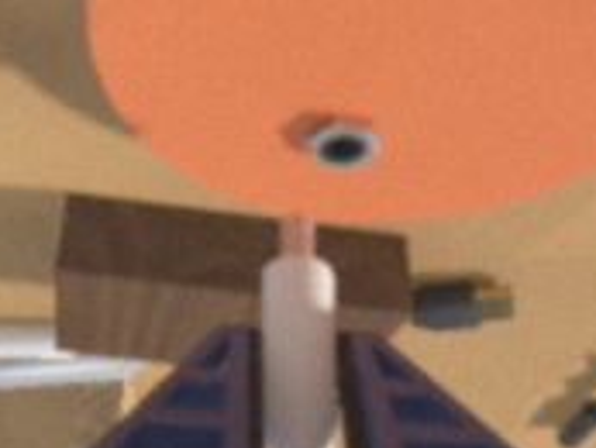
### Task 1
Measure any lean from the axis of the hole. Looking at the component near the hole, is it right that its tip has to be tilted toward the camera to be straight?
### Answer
Yes
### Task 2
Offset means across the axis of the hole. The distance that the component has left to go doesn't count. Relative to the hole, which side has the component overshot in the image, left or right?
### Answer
Left
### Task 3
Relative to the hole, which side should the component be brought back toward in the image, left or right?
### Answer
Right
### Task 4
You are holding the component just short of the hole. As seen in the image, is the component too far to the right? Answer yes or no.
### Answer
No
